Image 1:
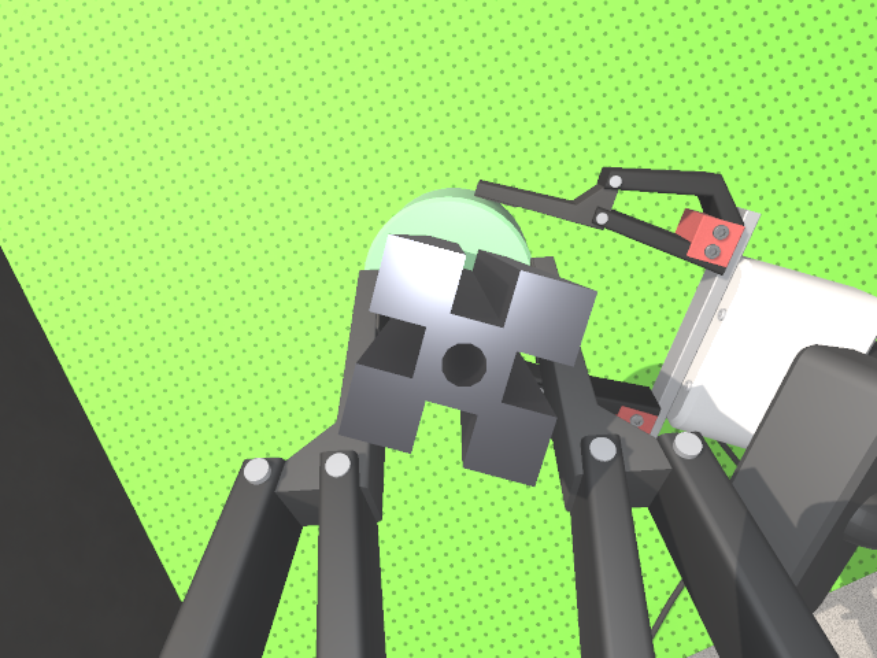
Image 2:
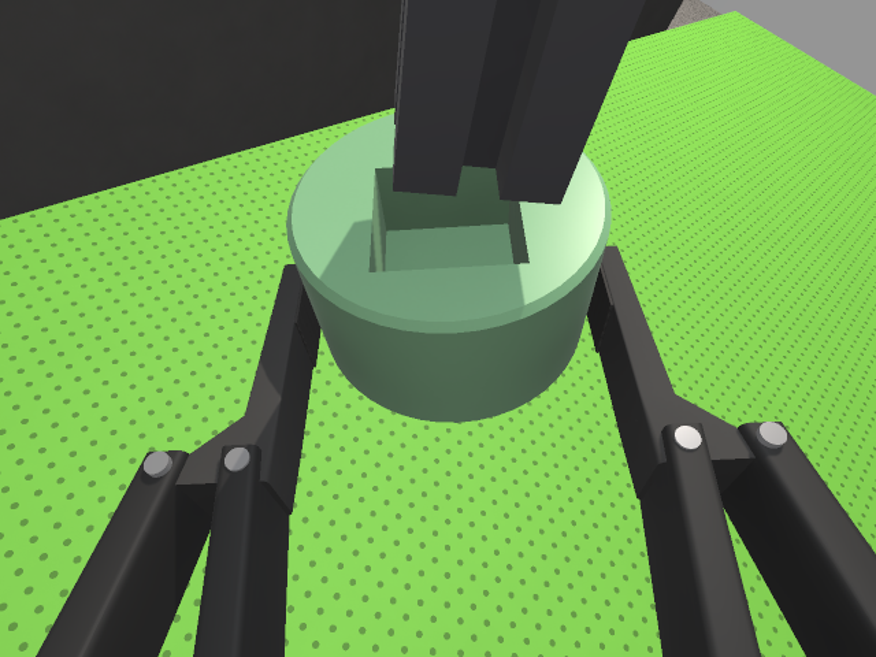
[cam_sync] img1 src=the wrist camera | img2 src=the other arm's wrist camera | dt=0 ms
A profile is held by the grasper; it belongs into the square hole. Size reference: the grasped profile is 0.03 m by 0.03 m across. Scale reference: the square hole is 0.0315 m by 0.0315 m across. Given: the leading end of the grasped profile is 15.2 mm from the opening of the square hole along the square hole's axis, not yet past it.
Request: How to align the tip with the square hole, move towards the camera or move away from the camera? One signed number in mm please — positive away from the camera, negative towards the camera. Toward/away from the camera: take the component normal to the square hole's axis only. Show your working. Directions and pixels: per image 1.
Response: Image 1: tip at (457, 284), square hole at (459, 289)
Image 2: tip at (472, 144), square hole at (446, 211)
Let g be the gap along the axis, d the offset away from image 1's camera, and s the offset to the right in image 1
s ≈ -1.2 mm
In image 1 it looks -1.6 mm out along the axis: 0.27 g + 0.96 d + 0.01 s = -1.6
In image 2 it looks 12.3 mm out along the axis: 0.73 g - 0.06 d - 0.68 s = 12.3
Solving: g = 15.2 mm, d = -5.9 mm
So: 5.9
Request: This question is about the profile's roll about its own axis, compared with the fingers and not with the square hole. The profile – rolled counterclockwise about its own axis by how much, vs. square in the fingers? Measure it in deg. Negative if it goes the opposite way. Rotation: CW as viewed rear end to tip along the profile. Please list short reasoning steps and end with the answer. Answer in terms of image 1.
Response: Across its tip, its midline runs from (419, 274) to (495, 295)
Square in the fingers, that would run from (418, 287) to (497, 281)
So it's rolled about 19° clockwise
So: -19
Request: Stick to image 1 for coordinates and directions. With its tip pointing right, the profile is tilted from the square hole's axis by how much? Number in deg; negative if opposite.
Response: -1
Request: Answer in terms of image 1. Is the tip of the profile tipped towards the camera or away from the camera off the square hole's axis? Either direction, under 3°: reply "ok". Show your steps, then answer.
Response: If it were straight, the profile would be seen about 15° from end-on
It's seen about 5° from end-on
Its rear end leans 15 - 5 = 10° towards the camera, so its tip points away from the camera
So: Away
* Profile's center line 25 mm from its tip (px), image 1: (458, 291)
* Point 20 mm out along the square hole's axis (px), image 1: (457, 303)
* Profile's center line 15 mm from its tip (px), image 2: (488, 69)
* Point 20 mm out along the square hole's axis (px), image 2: (441, 129)
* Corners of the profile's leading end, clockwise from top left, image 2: (395, 90), (538, 105), (560, 204), (392, 191)
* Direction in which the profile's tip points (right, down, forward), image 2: [-0.13, 0.57, 0.81]
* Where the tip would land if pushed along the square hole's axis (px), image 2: (472, 204)
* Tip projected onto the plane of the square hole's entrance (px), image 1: (459, 275)
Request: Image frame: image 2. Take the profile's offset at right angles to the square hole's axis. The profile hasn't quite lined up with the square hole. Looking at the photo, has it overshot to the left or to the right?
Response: It has overshot to the right.
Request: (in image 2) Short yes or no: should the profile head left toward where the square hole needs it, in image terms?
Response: Yes
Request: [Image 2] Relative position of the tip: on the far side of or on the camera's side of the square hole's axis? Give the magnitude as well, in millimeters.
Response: 1.9 mm to the far side
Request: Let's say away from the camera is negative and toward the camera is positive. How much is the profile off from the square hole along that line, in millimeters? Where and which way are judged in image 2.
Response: -1.9 mm
